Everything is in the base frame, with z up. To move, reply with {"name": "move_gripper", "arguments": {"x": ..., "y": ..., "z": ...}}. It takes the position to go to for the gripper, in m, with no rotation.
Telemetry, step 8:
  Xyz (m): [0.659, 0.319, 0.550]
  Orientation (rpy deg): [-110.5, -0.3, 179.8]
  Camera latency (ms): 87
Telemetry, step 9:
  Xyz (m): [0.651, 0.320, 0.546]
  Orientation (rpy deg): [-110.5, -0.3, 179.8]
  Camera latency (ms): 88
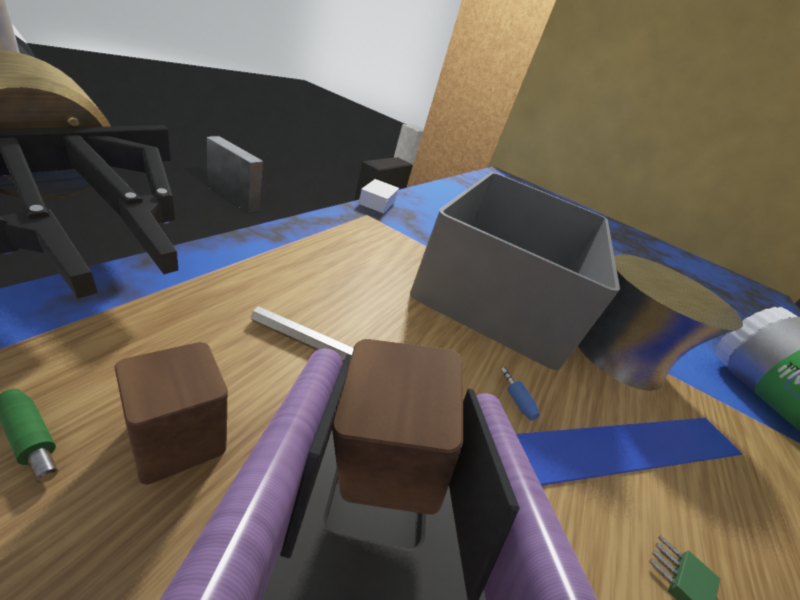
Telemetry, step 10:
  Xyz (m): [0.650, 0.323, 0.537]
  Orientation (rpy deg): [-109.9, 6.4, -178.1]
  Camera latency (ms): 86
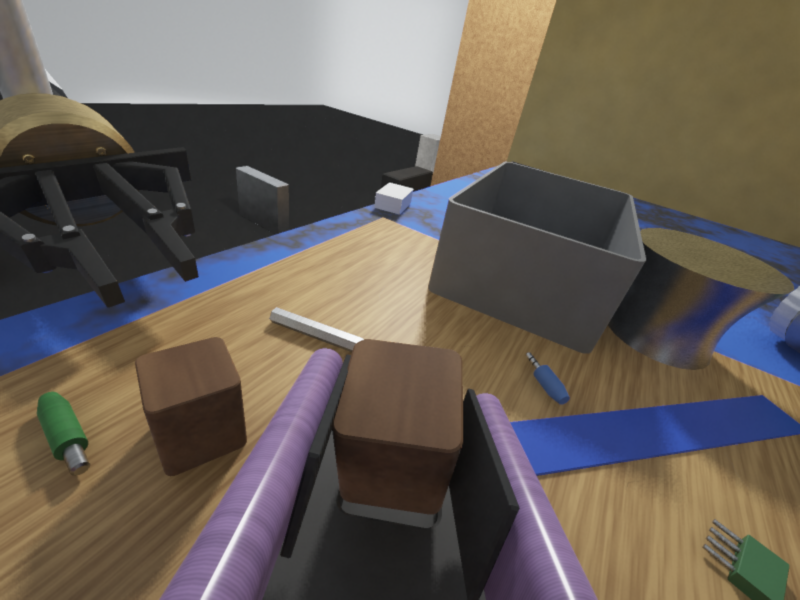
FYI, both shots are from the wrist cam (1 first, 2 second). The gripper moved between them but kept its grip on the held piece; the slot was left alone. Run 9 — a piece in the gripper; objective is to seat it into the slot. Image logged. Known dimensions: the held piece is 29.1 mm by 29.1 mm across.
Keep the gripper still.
{"name": "move_gripper", "arguments": {"x": 0.650, "y": 0.323, "z": 0.537}}
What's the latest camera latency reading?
86 ms
